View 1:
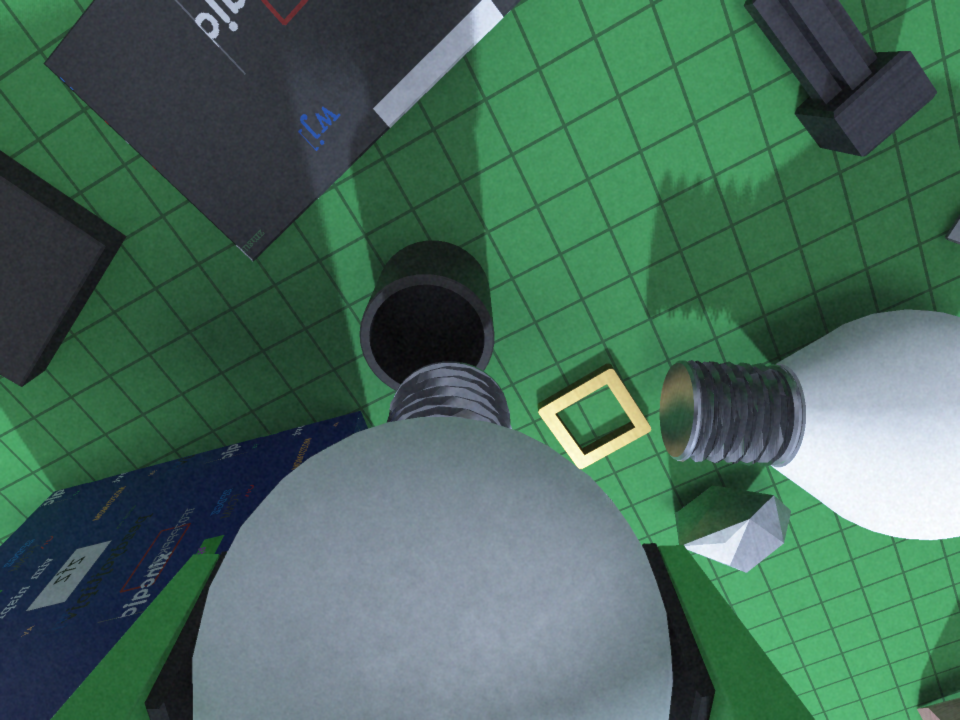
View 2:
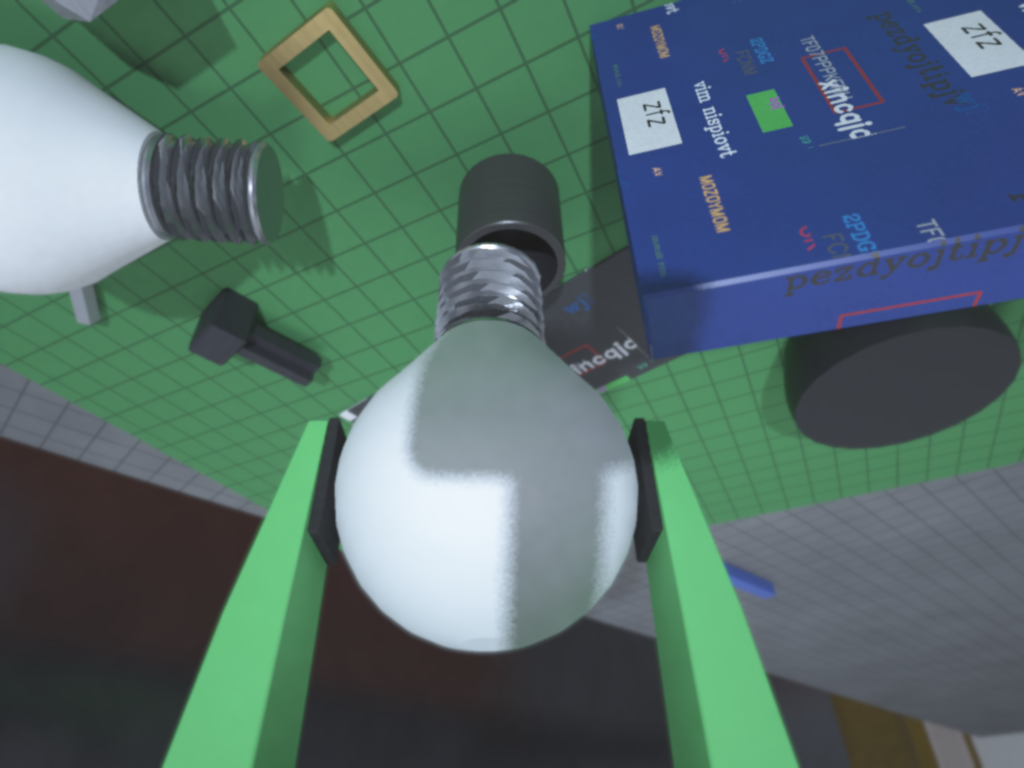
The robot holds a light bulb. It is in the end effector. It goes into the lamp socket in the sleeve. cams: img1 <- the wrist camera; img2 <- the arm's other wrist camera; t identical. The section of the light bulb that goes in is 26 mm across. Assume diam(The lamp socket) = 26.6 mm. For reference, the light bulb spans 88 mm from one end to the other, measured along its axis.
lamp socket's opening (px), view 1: (427, 339)
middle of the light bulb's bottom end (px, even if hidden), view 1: (450, 412)
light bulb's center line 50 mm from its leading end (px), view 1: (440, 586)
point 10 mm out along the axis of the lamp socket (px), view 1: (424, 357)
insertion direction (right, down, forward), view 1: [-0.02, -0.42, 0.91]
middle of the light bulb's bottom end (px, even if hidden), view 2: (490, 280)
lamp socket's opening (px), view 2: (510, 267)
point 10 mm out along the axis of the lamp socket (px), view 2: (510, 292)
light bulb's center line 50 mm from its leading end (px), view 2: (488, 450)
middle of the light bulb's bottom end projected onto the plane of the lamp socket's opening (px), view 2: (490, 238)
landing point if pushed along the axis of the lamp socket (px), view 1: (451, 378)
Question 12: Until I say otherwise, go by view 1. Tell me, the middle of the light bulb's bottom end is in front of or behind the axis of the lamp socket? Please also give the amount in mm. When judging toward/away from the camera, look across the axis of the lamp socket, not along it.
behind, 9 mm
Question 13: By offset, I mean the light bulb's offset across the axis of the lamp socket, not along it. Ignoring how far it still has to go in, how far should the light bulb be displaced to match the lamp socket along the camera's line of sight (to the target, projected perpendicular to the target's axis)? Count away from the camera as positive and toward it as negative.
-9 mm
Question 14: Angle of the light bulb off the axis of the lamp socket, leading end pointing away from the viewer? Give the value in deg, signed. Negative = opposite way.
0.0
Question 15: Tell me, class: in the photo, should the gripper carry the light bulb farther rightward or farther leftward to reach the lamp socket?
It should carry it farther leftward.
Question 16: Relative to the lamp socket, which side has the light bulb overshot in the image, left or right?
Right
